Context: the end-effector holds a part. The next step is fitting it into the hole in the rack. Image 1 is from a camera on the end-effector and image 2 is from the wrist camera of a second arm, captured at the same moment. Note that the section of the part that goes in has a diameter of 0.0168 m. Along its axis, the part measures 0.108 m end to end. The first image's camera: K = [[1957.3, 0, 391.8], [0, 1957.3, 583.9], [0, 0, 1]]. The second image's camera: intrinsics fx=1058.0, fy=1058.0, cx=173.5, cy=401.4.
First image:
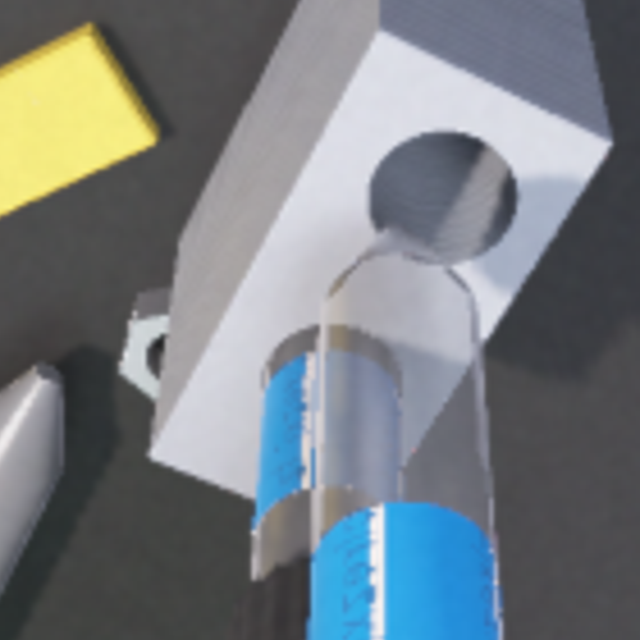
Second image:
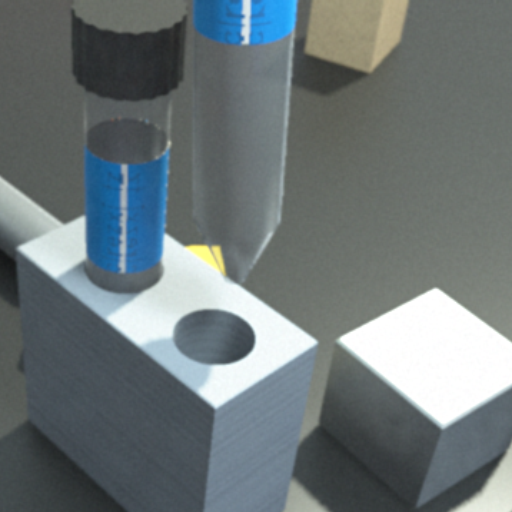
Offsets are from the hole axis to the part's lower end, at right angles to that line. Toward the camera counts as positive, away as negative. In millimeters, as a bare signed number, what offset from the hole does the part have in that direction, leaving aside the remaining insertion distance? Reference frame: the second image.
-4.8
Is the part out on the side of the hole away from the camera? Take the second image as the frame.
Yes
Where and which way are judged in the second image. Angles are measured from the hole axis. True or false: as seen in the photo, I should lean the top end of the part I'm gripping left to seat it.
False
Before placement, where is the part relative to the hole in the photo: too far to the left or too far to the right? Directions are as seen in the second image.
It's too far to the right.
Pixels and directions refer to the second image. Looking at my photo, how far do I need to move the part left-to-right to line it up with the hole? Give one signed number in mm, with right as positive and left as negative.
-2.8 mm
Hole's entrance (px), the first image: (442,199)
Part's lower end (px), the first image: (397,240)
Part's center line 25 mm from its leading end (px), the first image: (400,378)
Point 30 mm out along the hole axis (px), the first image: (451,340)
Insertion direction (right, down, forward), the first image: [-0.01, -0.64, 0.77]
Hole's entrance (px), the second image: (214,336)
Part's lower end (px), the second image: (234,278)
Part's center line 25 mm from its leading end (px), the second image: (238,170)
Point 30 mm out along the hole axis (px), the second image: (226,217)
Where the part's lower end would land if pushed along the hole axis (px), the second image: (229,322)
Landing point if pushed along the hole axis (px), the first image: (396,188)
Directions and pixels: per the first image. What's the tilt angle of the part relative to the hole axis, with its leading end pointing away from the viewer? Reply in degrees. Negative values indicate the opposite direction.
-3.7
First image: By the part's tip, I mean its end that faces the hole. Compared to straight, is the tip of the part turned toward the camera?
Yes
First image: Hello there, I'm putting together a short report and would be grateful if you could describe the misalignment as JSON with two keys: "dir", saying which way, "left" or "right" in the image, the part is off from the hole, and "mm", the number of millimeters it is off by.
{"dir": "left", "mm": 5.2}
